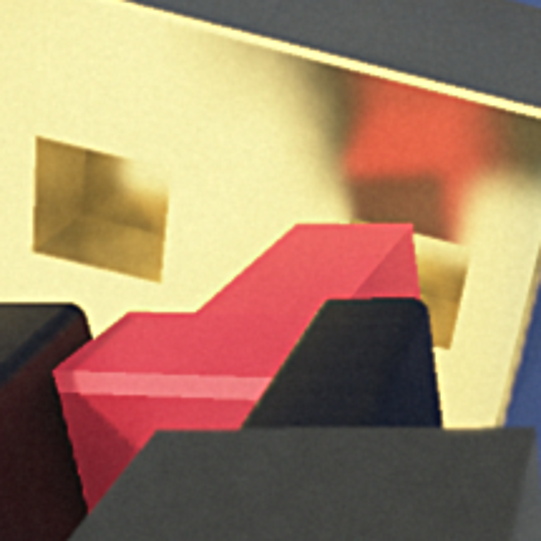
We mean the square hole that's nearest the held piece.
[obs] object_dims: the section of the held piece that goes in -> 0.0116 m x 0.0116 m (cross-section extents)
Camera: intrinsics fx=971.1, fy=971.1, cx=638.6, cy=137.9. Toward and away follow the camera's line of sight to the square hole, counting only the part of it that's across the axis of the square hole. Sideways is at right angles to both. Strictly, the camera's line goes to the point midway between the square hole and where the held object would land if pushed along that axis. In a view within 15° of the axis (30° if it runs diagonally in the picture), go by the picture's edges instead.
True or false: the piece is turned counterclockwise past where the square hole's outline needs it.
True

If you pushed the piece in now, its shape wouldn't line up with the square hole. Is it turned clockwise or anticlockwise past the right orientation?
It's turned anticlockwise past it.

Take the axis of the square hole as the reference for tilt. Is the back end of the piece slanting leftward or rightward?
It slants leftward.

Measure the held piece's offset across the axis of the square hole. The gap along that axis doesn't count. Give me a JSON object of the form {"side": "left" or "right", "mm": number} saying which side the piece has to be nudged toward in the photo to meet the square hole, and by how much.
{"side": "right", "mm": 3.9}

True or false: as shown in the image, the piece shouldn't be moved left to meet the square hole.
True

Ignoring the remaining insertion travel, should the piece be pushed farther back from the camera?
Yes.

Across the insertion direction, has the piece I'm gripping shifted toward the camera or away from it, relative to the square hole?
It has shifted toward the camera.

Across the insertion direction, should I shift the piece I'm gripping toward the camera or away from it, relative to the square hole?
I should shift it away from the camera.
